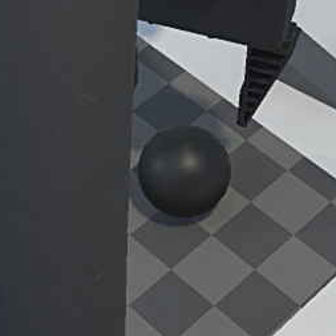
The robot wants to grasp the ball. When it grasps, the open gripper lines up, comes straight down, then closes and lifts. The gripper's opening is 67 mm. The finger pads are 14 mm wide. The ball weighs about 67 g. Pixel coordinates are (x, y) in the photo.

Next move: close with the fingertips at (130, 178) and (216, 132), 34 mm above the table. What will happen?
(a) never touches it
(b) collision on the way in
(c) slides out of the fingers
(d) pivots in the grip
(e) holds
e
